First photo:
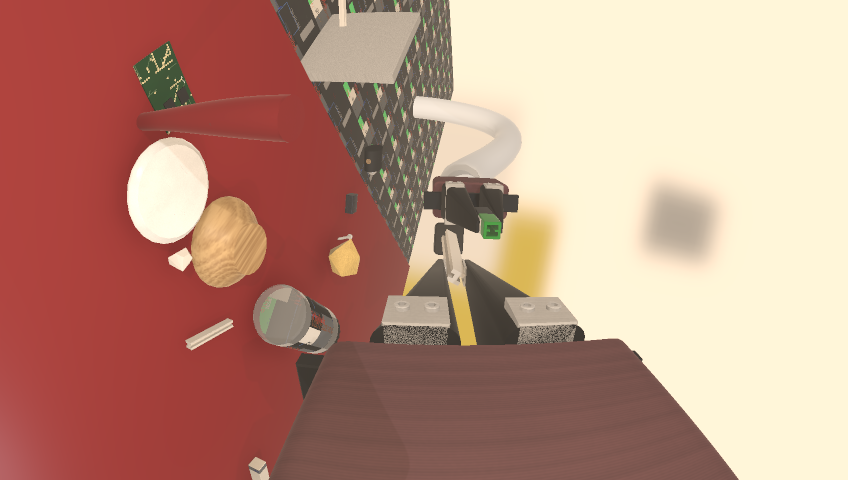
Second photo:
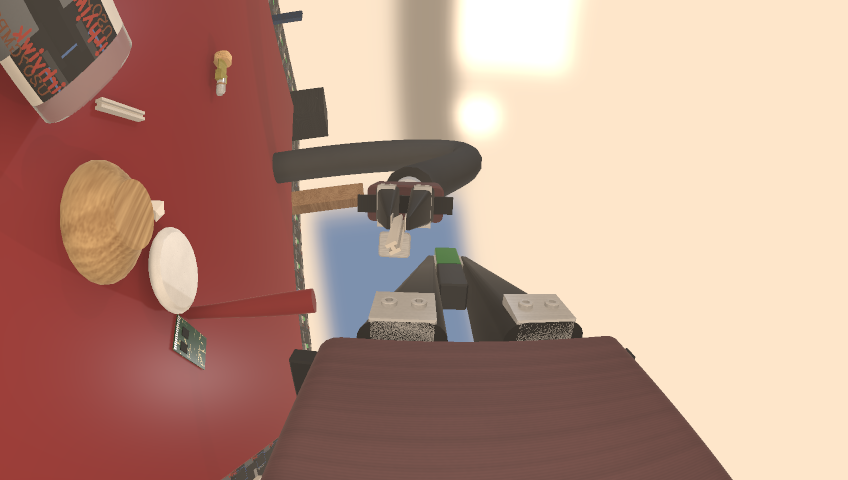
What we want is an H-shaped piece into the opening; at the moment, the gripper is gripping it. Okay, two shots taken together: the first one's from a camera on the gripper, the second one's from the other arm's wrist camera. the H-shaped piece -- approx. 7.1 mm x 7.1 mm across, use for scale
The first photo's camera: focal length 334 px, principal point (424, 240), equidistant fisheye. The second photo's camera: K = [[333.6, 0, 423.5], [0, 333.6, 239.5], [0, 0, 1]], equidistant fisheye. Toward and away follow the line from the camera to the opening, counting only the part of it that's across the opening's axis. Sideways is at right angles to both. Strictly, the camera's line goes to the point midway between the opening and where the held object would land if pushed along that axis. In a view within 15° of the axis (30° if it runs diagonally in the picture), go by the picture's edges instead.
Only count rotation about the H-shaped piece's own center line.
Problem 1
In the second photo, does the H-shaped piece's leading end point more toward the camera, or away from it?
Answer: Toward
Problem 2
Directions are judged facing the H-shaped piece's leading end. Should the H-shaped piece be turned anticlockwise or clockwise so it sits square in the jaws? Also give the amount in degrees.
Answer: Clockwise, 28°
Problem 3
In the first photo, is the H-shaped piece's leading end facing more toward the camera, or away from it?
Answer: Away
